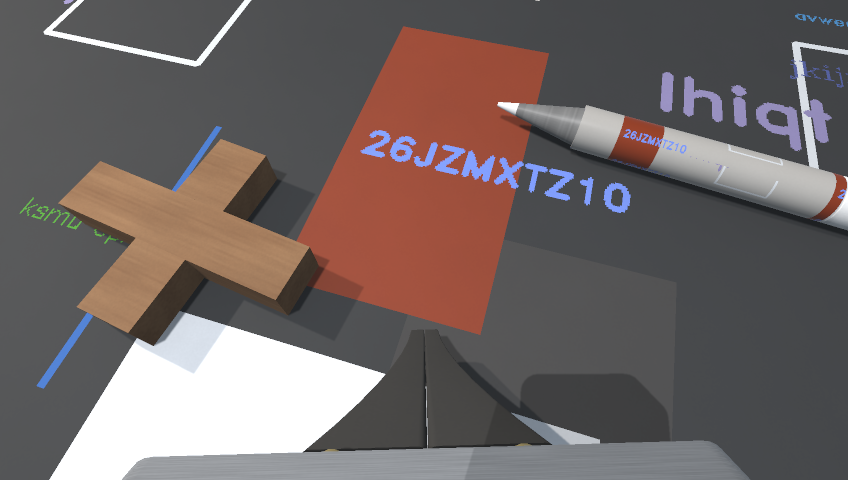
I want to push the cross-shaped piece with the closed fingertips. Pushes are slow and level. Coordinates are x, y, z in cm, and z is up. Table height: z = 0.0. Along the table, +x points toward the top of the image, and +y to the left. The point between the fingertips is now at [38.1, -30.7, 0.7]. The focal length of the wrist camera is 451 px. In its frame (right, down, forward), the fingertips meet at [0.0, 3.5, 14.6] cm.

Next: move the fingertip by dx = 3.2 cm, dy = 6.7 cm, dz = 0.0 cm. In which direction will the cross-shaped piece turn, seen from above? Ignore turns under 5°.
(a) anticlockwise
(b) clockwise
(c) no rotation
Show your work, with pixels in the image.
The push goes from [424, 348] to [240, 260].
In the image, it goes mostly left.
The center of mass is at [189, 234].
The push's line passes through the center of mass.
Pushing left, through the center of mass, slides it with almost no turn.
Answer: c

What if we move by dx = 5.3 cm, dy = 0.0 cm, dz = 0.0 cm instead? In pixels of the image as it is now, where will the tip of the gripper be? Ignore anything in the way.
[424, 211]

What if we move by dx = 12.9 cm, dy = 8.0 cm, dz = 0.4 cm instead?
[250, 68]
